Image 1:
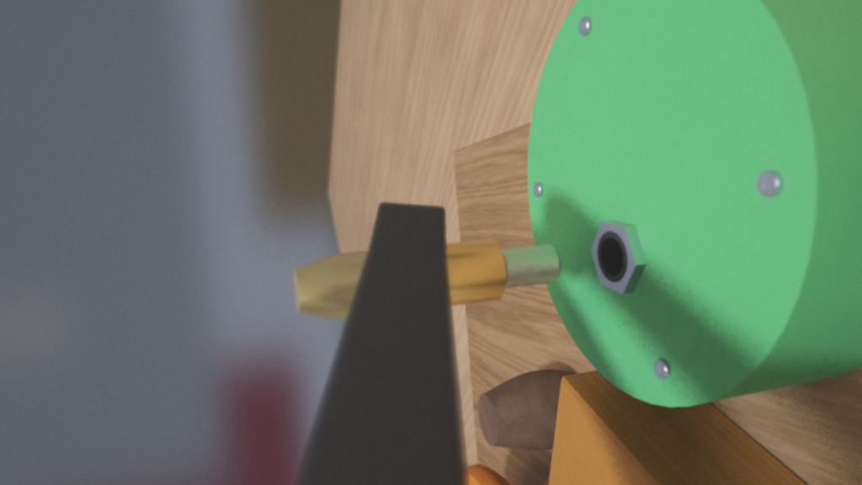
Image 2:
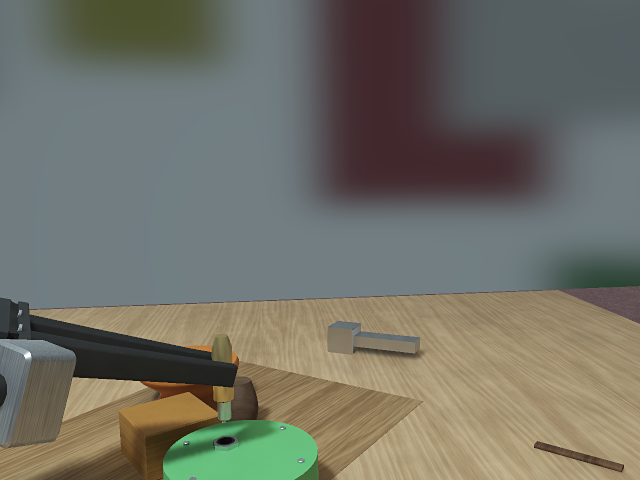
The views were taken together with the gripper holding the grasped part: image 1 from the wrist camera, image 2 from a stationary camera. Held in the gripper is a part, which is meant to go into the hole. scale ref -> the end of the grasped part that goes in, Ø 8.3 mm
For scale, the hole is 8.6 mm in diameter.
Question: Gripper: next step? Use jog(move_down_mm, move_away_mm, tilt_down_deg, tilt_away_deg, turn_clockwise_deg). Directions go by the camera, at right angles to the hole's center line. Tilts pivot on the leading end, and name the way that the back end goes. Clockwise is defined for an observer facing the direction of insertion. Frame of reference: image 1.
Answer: jog(0.1, 0.1, 0, 0, 0)
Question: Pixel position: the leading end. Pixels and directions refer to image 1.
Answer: (554, 262)
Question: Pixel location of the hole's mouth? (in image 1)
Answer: (611, 256)
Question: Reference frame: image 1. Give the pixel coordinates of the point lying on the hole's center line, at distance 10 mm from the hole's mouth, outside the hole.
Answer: (571, 261)
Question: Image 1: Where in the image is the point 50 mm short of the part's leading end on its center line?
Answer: (316, 289)
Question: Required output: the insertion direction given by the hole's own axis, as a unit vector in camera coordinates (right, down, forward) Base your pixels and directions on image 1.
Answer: [0.95, -0.09, 0.29]
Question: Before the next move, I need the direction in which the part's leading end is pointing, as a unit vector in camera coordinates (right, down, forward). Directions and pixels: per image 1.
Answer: [0.95, -0.09, 0.29]
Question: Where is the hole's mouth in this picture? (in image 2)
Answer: (225, 441)
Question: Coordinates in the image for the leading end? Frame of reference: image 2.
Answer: (224, 419)
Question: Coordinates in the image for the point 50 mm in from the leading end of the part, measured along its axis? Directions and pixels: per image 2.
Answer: (221, 341)
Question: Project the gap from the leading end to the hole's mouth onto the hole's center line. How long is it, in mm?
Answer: 14.0 mm
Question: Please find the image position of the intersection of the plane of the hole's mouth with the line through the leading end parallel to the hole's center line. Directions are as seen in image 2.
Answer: (225, 441)
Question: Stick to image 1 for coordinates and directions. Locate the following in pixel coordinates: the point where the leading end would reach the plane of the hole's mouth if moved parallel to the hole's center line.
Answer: (612, 256)
